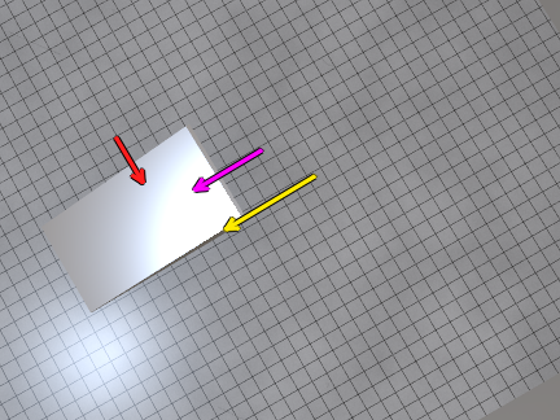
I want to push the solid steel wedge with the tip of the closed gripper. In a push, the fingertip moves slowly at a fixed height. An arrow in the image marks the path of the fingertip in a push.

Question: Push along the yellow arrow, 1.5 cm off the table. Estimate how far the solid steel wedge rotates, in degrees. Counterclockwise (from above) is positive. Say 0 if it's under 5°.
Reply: -21
